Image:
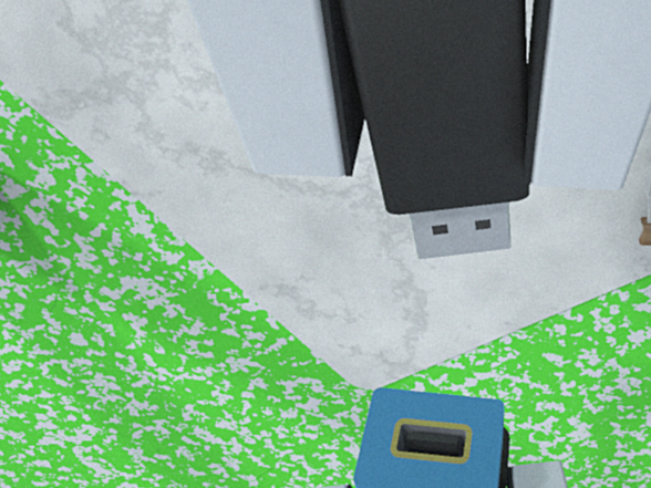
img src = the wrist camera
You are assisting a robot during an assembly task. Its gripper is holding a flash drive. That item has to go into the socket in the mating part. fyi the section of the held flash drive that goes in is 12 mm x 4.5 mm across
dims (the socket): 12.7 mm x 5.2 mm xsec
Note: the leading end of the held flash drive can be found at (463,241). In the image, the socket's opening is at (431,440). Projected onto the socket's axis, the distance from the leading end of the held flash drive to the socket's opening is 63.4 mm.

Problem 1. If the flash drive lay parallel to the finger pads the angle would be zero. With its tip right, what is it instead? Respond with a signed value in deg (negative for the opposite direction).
5

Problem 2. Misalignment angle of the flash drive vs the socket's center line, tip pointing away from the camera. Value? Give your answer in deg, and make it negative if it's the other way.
-1

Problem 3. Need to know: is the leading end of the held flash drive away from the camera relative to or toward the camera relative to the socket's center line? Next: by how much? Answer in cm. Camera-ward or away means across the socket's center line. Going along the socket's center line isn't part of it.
Toward, 0.19 cm

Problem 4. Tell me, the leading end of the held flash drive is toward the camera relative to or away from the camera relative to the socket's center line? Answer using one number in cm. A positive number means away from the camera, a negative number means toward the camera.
-0.19

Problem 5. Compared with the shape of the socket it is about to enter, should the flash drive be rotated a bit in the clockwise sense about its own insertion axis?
Yes

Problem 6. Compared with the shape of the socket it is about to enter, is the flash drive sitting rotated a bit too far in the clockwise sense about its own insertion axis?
No

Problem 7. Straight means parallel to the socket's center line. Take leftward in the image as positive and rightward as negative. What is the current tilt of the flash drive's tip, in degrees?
-3°

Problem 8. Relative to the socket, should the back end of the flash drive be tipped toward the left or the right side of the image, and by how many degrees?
Toward the right side, 3 degrees

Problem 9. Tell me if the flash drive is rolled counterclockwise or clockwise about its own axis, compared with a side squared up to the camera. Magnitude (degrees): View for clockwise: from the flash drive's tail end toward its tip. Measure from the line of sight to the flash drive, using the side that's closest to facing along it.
Clockwise, 1 deg

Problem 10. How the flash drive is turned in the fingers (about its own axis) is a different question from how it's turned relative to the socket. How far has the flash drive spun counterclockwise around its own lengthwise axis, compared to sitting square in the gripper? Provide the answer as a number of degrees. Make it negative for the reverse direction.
8

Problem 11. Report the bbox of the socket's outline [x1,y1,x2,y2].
[395, 423, 466, 458]

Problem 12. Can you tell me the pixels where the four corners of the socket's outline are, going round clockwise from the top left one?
(401,423), (466,430), (463,458), (395,451)

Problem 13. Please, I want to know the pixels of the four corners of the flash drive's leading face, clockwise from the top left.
(416,232), (507,222), (511,249), (418,260)

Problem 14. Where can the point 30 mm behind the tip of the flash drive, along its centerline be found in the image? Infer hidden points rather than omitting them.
(441,60)

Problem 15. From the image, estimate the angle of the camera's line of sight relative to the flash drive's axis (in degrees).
38 deg

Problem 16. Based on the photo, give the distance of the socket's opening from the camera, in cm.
15.4 cm

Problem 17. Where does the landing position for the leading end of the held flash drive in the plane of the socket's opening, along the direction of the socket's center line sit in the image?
(469,446)
